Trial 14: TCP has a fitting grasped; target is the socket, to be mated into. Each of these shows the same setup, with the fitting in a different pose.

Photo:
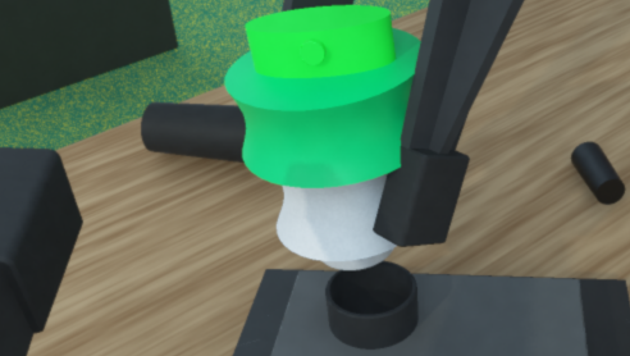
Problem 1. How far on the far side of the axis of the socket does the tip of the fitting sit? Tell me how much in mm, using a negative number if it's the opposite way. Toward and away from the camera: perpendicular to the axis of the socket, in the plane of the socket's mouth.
4.6
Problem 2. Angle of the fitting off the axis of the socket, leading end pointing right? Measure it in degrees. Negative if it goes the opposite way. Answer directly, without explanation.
4
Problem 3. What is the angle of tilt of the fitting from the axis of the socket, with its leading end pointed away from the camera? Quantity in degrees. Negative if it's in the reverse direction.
0
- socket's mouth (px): (370, 287)
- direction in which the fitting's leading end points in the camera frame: [0.13, 0.83, 0.55]
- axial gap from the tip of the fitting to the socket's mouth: 10.8 mm

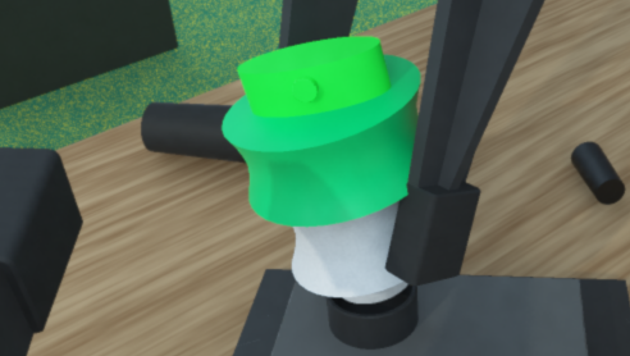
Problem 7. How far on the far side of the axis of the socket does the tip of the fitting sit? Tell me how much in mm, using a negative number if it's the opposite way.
-3.6
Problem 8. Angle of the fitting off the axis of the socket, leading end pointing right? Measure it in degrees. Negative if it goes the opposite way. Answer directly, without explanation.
10
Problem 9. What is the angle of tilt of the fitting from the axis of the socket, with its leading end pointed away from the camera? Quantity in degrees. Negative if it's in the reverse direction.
-2
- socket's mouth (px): (370, 287)
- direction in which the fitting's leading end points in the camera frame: [0.24, 0.82, 0.52]
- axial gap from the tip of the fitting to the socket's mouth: 5.8 mm

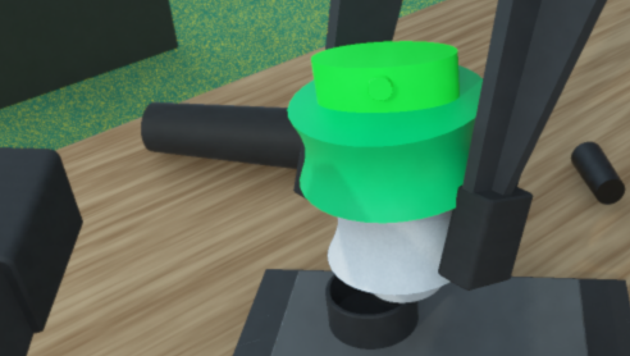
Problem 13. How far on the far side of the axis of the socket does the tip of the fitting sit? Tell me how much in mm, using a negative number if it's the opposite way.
-0.4
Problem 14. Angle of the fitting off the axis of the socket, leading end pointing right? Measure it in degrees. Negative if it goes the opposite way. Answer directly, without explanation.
2
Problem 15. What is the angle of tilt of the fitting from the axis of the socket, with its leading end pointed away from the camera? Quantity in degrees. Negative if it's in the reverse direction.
-1
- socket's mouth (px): (370, 287)
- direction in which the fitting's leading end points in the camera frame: [0.10, 0.84, 0.54]
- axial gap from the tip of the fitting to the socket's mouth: 2.6 mm

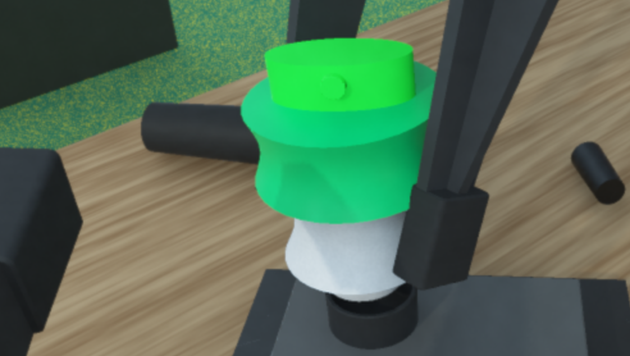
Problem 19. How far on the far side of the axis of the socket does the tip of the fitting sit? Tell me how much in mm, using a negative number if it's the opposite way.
-1.3
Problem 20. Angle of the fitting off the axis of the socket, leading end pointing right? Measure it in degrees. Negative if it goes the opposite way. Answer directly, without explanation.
1
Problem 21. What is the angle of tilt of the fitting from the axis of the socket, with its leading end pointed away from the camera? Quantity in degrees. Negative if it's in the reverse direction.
0
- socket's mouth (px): (370, 287)
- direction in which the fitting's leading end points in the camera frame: [0.09, 0.82, 0.56]
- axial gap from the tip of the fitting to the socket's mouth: 5.1 mm

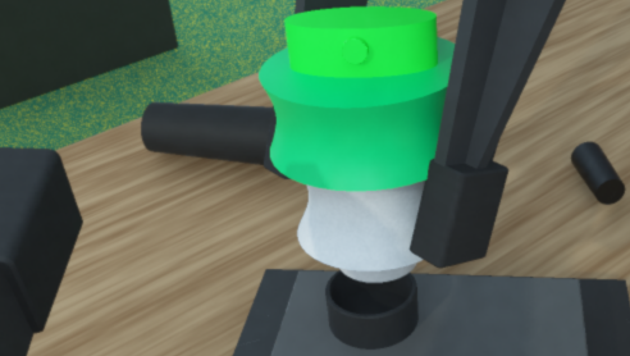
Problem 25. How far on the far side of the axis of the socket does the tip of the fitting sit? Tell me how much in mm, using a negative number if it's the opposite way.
-4.1
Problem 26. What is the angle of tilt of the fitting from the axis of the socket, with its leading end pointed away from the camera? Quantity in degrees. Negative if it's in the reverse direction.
-3
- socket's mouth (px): (370, 287)
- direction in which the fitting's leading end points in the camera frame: [0.07, 0.86, 0.51]
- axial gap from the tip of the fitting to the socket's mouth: 12.4 mm

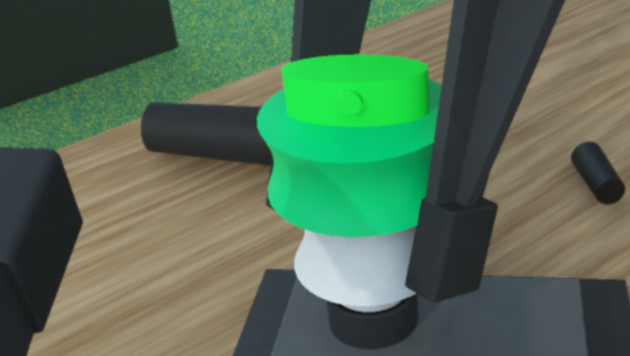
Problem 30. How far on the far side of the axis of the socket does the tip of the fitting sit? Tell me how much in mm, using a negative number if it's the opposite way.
-0.1
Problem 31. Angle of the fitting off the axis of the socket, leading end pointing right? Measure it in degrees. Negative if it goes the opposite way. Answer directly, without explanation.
0
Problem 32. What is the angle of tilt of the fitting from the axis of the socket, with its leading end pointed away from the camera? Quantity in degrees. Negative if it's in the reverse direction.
0
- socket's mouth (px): (370, 287)
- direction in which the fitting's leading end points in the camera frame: [0.06, 0.83, 0.56]
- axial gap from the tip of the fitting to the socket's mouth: 0.2 mm

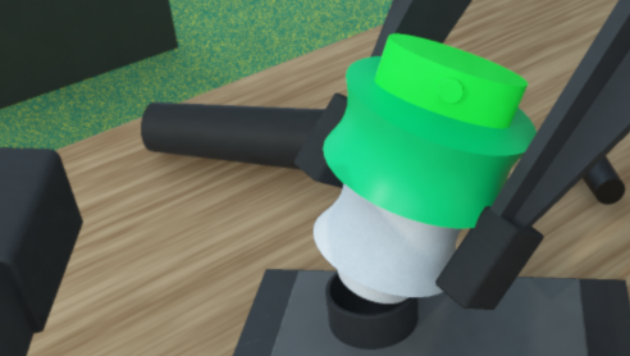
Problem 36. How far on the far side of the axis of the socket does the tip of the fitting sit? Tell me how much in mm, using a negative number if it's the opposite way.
-1.6
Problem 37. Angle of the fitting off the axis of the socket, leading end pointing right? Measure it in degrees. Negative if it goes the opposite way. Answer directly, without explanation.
-21
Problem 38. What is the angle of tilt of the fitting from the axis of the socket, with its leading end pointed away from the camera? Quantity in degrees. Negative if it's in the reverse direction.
-1
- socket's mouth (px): (370, 287)
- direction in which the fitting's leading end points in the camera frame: [-0.29, 0.82, 0.50]
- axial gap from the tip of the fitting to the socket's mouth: 4.3 mm
